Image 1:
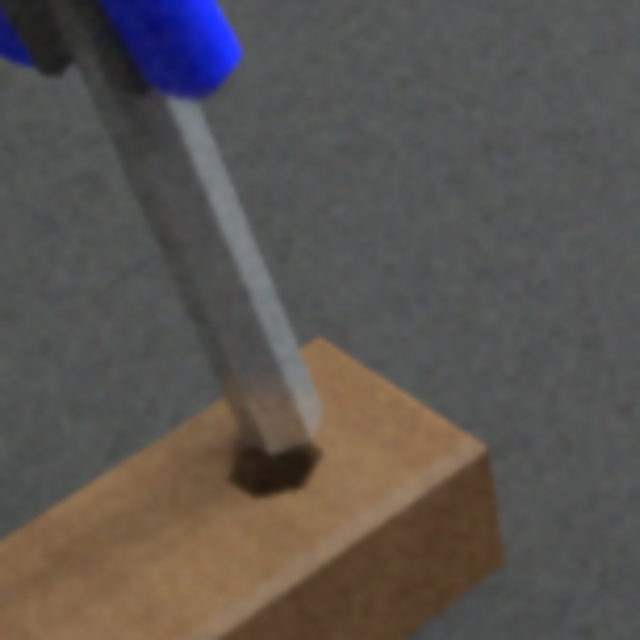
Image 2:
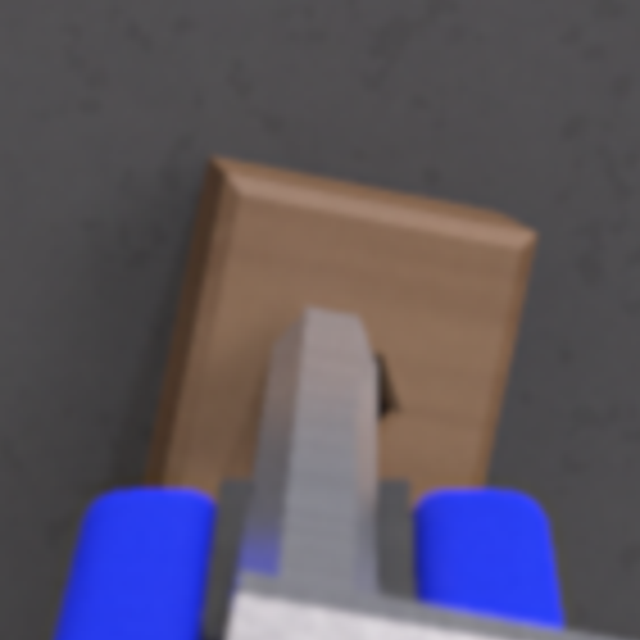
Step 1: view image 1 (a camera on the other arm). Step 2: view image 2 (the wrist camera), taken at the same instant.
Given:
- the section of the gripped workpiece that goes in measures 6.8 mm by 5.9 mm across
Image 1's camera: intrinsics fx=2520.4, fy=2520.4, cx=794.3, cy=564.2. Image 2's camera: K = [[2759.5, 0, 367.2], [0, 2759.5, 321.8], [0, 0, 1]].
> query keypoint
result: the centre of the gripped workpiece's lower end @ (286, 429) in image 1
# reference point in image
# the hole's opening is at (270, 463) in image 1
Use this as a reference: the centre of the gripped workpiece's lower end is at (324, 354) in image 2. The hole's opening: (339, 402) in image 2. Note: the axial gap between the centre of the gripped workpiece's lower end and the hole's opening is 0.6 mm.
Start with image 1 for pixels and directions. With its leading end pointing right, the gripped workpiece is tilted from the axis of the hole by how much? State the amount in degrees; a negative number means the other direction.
8
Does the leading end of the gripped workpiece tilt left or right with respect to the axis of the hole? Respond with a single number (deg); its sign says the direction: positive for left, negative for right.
-8
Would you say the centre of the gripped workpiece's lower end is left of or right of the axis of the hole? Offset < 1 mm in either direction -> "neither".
right
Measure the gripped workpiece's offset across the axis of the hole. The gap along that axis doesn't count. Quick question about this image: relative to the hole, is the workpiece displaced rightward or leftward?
It's displaced rightward.
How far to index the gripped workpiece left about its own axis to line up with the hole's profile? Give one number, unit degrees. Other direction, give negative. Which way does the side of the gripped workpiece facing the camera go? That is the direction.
1
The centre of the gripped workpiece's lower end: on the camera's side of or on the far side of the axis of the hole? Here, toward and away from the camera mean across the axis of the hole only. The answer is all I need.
far side
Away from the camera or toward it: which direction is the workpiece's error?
Away from the camera.
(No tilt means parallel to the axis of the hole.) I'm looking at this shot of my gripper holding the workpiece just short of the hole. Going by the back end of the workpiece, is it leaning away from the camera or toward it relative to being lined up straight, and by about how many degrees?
Away from the camera, 4°
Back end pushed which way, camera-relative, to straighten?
Toward the camera.
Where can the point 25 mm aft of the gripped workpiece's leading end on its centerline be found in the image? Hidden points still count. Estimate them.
(178, 178)
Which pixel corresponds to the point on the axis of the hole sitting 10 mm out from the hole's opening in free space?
(248, 368)
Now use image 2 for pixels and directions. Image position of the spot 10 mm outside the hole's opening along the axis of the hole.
(360, 430)
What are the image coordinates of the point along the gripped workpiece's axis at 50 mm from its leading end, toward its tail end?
(308, 581)
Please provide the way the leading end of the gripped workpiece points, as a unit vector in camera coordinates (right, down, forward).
[0.00, -0.20, 0.98]
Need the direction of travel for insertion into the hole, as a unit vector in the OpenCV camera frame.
[-0.14, -0.14, 0.98]
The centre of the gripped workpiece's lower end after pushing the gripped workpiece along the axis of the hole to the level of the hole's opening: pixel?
(323, 352)
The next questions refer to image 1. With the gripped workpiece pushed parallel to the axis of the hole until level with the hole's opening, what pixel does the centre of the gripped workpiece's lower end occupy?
(287, 434)
